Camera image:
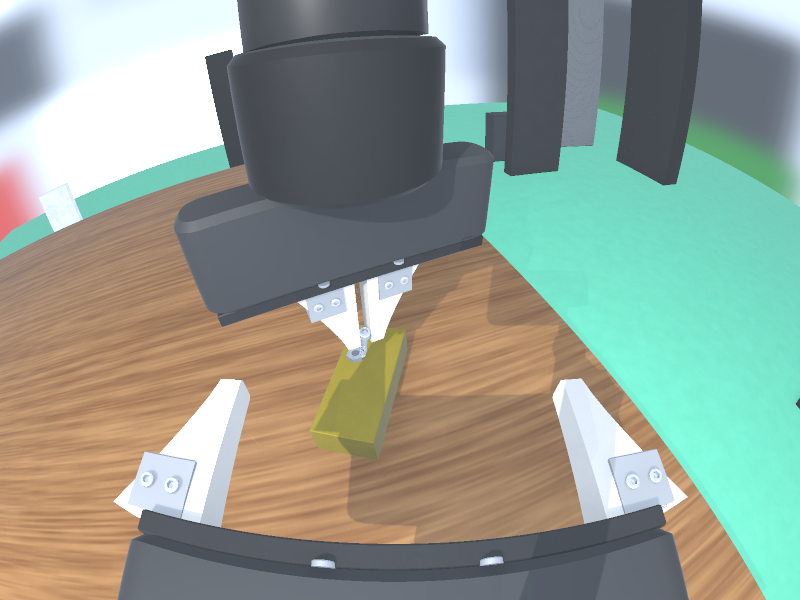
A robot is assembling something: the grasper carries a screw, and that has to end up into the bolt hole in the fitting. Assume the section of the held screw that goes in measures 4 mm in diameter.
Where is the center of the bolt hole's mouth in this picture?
(355, 352)

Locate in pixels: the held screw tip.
(362, 354)

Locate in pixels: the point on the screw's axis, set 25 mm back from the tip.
(364, 335)

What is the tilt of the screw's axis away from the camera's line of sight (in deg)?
23°

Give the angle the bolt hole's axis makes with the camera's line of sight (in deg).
43°

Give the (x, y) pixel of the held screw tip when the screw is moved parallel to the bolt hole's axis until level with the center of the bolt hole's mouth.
(365, 367)

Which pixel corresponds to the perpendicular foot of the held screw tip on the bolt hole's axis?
(352, 339)

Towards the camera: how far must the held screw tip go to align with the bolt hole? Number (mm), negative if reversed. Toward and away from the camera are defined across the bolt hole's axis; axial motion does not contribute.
-14

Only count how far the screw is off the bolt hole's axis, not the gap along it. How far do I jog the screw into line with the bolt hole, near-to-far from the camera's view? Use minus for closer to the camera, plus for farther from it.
+14 mm

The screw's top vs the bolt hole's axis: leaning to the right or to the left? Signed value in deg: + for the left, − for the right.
-6

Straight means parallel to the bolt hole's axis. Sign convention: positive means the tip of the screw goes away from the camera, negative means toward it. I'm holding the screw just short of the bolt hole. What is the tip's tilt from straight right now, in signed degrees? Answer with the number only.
21

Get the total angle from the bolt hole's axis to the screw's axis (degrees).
22°
